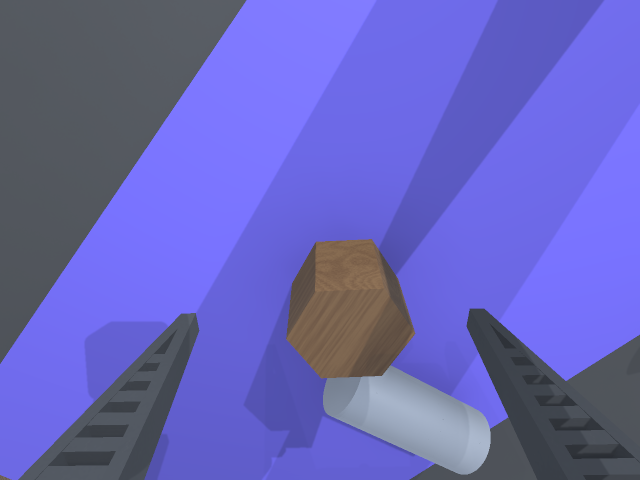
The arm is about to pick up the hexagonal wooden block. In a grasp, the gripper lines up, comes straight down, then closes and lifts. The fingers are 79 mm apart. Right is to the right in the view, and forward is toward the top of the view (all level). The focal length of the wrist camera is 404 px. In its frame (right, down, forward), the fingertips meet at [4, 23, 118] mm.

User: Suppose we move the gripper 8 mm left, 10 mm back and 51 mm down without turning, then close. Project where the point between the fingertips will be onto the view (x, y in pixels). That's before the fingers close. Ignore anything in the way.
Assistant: [309, 259]

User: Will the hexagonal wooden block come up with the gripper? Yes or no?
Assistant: No

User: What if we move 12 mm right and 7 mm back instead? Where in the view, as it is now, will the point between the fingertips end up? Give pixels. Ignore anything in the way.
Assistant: [372, 337]

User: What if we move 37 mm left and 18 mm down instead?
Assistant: [219, 285]

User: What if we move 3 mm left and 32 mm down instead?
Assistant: [322, 262]

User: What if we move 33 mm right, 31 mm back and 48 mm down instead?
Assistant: [404, 305]

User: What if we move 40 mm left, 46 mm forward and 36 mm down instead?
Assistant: [206, 131]

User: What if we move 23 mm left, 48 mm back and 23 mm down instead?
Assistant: [271, 379]

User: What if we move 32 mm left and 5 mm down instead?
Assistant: [225, 309]

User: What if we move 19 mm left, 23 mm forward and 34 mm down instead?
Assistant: [274, 202]
